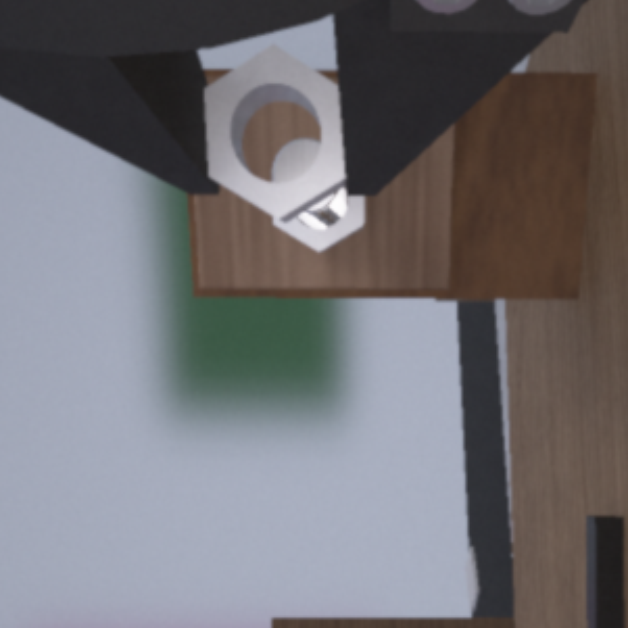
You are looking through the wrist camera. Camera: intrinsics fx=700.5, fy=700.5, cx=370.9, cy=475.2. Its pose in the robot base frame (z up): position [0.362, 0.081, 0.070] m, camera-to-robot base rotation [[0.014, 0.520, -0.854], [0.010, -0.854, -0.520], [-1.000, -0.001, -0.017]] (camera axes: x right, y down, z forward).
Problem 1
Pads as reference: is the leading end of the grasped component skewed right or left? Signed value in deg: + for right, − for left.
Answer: 0
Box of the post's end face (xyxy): [274, 140, 339, 210]

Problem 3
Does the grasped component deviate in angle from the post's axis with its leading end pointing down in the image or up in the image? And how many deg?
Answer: 0°

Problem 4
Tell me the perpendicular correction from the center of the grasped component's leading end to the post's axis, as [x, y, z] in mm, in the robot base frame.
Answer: [1.1, -3.9, -3.8]
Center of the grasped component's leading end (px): (283, 146)
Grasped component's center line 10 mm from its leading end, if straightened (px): (278, 137)

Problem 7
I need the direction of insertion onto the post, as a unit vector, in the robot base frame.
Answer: [-0.97, -0.26, 0.00]

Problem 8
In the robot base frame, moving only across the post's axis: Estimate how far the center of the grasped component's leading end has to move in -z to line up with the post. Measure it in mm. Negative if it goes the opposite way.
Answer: 4
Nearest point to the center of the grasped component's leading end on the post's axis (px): (302, 168)
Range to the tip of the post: 16.9 cm

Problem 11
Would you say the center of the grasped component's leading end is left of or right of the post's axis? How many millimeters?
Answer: 4 mm left

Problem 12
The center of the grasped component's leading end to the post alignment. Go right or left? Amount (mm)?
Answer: 4 mm right

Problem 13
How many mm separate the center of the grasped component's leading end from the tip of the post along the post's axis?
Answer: Can't tell exactly from nearly end-on: about 0 to 14 mm. A look from the side would settle it.

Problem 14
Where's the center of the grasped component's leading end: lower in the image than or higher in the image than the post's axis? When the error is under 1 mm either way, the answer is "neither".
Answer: Higher
